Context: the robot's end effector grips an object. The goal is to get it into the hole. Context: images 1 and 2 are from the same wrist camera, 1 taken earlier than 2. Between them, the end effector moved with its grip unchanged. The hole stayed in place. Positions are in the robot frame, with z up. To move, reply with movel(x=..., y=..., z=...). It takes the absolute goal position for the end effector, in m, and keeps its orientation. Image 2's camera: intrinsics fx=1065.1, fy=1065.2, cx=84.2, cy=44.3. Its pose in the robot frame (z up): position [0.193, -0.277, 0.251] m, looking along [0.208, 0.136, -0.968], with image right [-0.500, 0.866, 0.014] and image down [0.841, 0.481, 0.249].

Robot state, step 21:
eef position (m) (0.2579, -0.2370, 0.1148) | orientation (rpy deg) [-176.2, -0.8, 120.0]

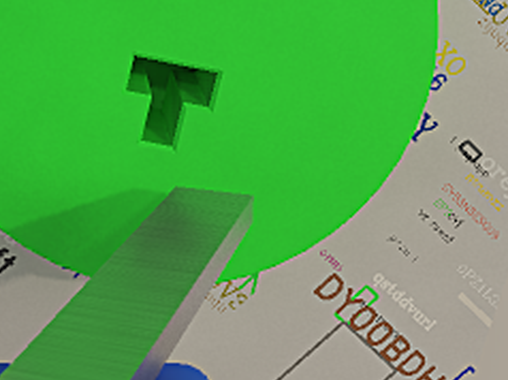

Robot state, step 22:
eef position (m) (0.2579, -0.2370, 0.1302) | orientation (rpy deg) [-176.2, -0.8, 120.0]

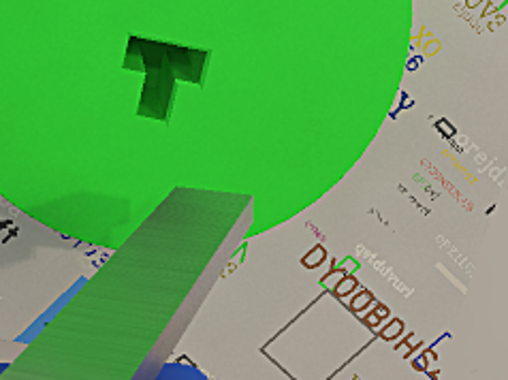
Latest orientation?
[-176.2, -0.8, 120.0]
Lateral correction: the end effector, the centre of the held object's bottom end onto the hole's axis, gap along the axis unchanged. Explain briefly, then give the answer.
Now at (0.2579, -0.2370, 0.1302)
Move by (-0.0123, -0.0156, 0.0000)
x: 0.2579 - 0.0123 = 0.2456
y: -0.2370 - 0.0156 = -0.2526
z: 0.1302 + 0.0000 = 0.1302
Answer: movel(x=0.2456, y=-0.2526, z=0.1302)
